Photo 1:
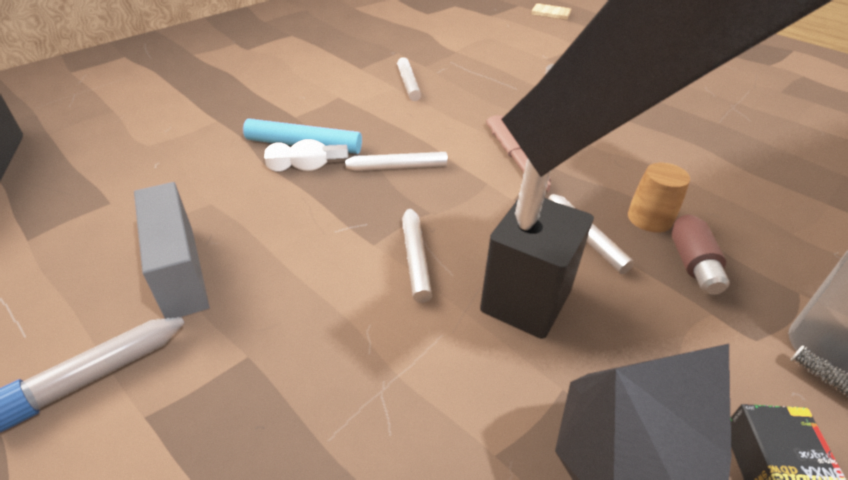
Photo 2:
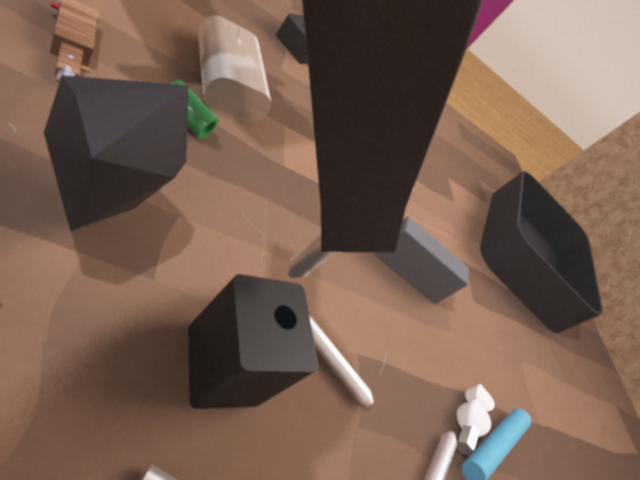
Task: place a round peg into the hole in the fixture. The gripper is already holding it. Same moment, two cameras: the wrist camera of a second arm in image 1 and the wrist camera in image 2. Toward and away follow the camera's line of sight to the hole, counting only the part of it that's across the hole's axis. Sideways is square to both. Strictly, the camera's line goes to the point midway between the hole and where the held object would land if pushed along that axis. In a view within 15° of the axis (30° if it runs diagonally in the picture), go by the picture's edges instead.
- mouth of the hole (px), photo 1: [530, 225]
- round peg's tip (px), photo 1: [524, 225]
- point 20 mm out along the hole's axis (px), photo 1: [539, 185]
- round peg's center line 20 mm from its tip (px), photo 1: [535, 180]
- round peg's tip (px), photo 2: [291, 272]
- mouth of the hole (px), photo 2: [285, 317]
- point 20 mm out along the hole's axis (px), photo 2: [315, 292]
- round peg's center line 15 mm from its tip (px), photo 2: [314, 254]
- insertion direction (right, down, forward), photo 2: [-0.57, 0.54, 0.62]
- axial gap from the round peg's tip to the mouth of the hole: 10 mm
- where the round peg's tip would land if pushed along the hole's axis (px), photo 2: [277, 285]
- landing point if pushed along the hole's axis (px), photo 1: [520, 246]

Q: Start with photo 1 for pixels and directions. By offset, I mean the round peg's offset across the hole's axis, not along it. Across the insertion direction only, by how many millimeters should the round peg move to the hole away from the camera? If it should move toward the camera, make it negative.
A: +13 mm

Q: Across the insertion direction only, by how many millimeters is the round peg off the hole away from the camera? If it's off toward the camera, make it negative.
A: -13 mm

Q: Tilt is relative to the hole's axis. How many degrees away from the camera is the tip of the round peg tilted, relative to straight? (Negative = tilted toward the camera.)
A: -3°

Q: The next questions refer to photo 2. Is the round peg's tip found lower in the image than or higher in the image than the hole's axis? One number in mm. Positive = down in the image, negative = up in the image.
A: -11

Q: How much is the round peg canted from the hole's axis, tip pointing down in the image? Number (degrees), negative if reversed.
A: -2
